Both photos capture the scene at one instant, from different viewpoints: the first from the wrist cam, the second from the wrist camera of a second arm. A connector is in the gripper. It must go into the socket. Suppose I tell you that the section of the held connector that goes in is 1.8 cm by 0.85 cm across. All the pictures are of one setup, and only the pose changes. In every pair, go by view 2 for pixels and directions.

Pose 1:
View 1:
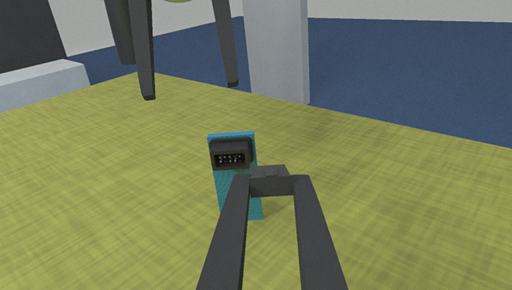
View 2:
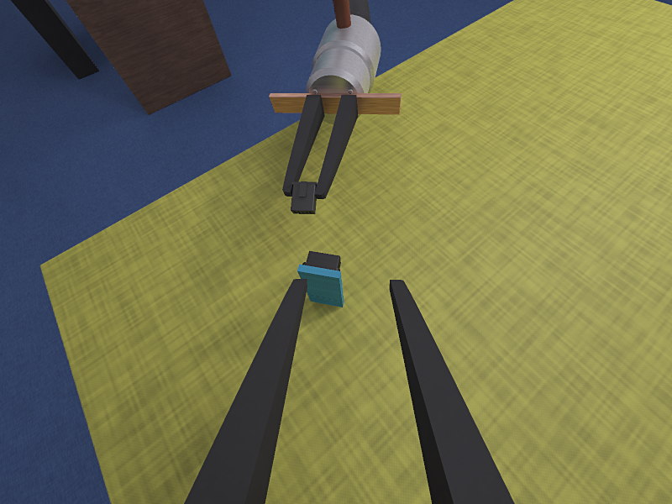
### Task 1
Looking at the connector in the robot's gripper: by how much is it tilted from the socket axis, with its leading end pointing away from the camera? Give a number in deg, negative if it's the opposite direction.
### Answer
15

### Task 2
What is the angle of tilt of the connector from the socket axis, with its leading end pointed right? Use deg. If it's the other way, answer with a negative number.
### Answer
11

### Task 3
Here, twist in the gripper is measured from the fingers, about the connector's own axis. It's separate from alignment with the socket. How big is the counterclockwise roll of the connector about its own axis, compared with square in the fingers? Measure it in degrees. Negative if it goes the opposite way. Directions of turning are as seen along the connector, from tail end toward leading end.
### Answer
3

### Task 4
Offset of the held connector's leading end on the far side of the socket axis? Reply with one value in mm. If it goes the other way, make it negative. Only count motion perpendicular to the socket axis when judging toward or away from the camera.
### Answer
-2
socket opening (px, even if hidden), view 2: (325, 257)
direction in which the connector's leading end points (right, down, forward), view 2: [-0.07, 0.98, -0.18]

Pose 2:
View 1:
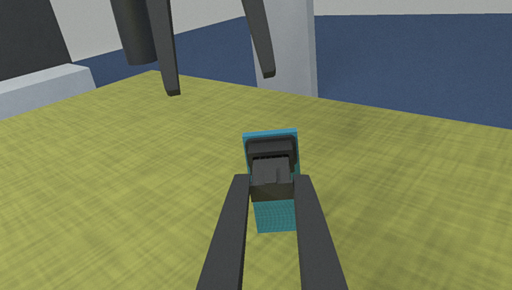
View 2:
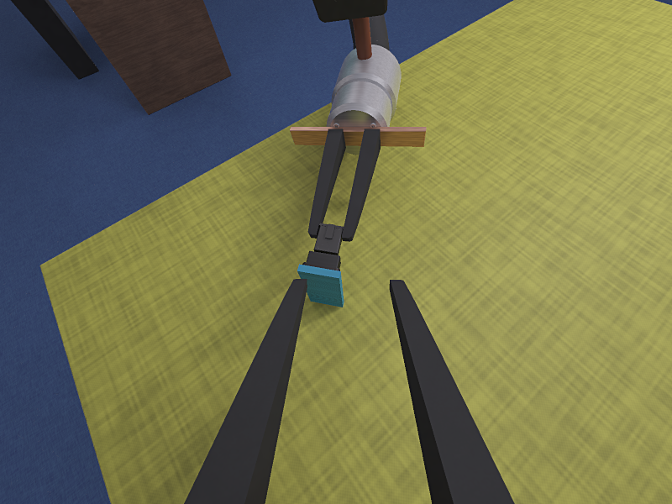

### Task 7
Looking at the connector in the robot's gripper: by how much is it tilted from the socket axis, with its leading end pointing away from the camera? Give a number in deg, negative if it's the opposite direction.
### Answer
0

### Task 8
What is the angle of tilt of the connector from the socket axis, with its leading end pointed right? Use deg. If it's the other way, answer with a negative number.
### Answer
0

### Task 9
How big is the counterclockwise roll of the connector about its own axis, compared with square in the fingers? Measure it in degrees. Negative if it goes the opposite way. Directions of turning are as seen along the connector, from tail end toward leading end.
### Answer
6

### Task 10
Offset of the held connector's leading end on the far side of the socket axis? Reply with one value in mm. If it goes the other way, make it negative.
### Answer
0
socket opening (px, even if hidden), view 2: (325, 257)
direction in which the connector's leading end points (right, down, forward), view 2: [-0.21, 0.87, -0.45]

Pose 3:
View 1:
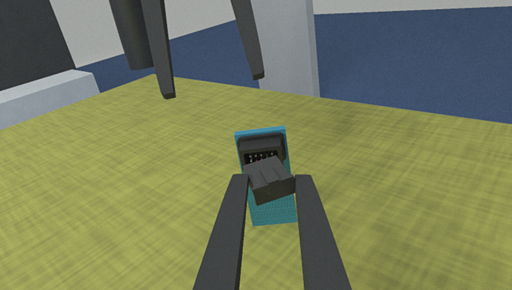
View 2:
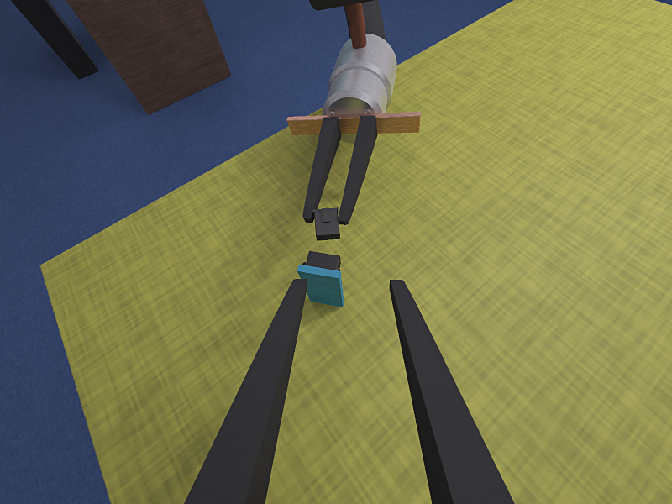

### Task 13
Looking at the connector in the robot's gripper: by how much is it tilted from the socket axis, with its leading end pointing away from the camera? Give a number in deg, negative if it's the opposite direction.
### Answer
-3

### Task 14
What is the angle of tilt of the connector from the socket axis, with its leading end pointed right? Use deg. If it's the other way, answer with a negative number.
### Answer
17

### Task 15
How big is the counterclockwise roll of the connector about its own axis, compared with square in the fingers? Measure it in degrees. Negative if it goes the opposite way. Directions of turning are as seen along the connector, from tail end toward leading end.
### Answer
11

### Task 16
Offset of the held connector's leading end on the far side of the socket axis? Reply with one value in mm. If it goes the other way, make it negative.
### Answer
-4
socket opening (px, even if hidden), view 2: (325, 257)
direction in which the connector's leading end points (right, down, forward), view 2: [0.10, 0.88, -0.46]

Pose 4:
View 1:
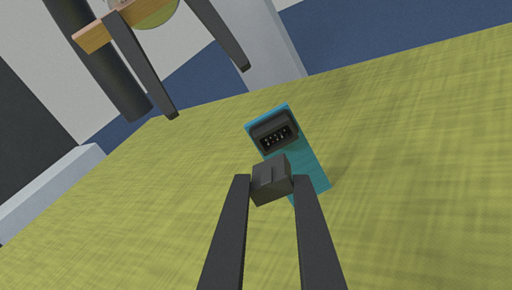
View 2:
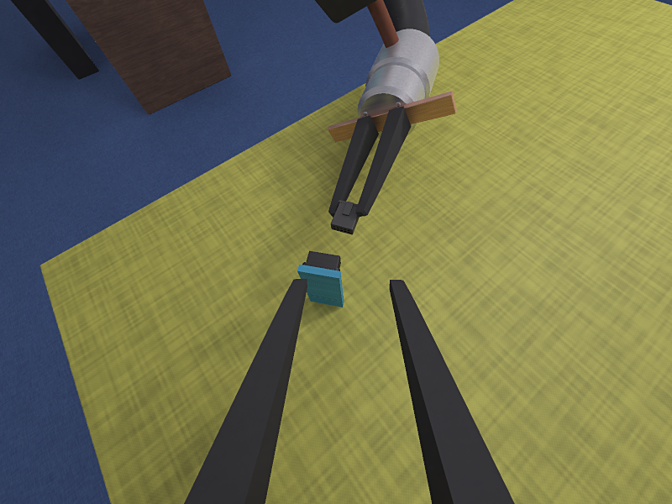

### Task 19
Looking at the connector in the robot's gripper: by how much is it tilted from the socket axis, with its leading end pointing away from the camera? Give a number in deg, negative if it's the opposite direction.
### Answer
3

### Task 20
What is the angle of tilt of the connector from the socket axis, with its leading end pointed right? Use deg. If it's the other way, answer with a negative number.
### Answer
-8

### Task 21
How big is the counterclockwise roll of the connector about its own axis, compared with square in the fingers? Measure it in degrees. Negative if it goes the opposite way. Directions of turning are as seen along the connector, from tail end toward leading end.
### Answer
27

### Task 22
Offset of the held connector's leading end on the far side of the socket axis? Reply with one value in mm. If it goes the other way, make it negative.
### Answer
-2
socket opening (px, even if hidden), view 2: (325, 257)
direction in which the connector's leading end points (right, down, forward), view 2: [-0.34, 0.85, -0.40]

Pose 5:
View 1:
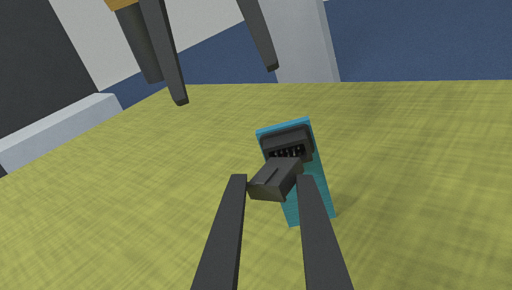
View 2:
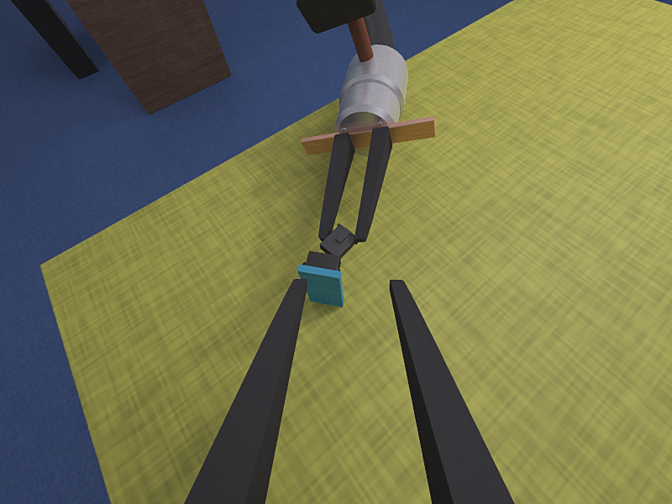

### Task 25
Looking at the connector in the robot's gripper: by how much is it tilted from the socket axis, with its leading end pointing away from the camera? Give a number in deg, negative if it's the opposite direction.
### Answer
7

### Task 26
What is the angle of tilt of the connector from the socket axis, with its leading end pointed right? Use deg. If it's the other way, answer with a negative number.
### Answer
-30

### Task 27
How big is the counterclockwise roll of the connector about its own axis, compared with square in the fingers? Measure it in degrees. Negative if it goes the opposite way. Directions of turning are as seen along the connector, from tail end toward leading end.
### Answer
22

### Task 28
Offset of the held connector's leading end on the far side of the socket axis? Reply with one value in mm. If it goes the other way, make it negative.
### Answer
2
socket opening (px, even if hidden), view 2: (325, 257)
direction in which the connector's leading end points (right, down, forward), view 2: [-0.67, 0.68, -0.30]

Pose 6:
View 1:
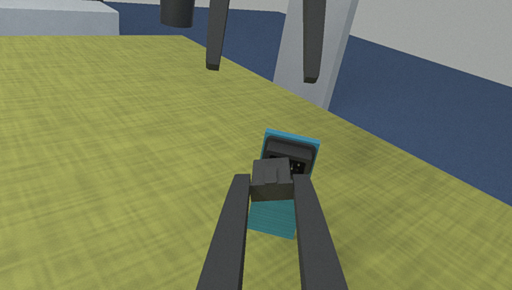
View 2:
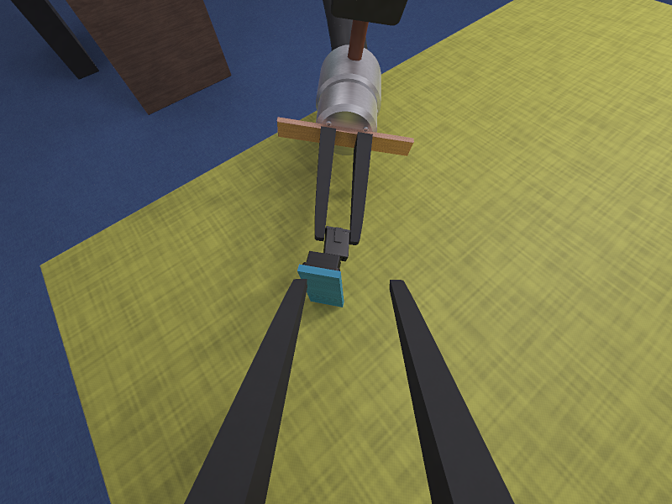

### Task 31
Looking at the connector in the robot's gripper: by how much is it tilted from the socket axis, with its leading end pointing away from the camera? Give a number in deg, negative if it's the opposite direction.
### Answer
-1

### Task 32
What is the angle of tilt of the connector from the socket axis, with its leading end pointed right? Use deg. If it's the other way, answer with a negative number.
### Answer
8

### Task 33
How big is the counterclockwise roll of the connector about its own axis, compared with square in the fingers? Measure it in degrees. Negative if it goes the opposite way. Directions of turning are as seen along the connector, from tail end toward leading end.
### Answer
5
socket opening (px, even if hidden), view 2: (325, 257)
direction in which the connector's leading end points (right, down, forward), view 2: [-0.07, 0.89, -0.46]
